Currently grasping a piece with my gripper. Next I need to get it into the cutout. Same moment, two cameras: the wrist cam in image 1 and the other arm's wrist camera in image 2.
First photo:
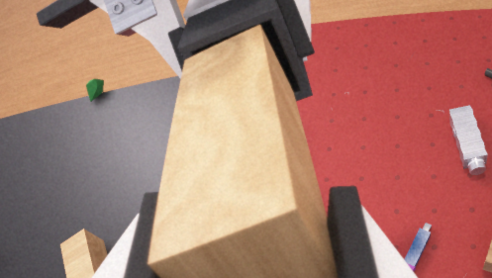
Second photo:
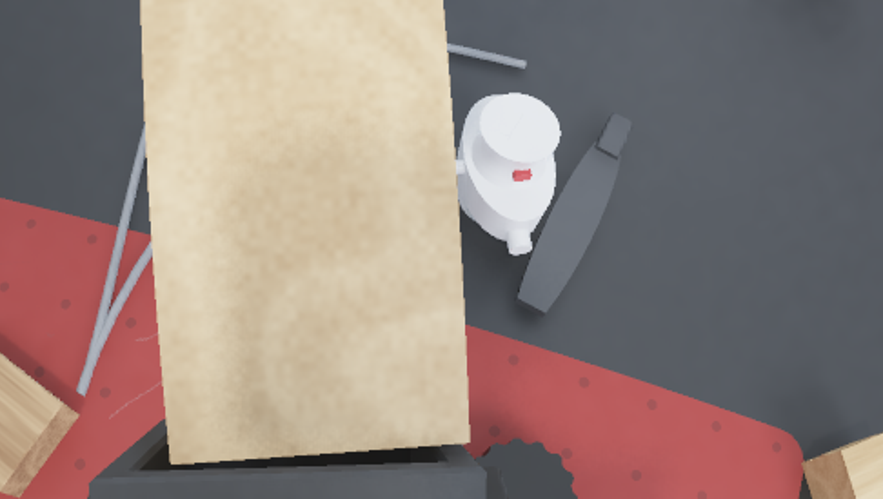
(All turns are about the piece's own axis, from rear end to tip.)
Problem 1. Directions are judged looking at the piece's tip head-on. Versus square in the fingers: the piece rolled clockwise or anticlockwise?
clockwise
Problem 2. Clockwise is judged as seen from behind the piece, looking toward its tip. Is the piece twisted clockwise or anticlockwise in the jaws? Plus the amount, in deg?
anticlockwise, 22.9°
